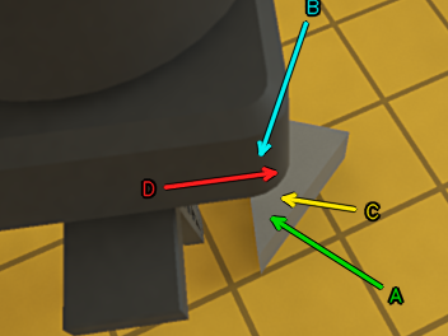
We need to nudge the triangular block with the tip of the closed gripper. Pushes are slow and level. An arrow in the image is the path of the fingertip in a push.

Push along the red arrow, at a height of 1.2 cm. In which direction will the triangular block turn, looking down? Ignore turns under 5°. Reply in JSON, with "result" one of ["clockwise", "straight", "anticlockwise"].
{"result": "straight"}
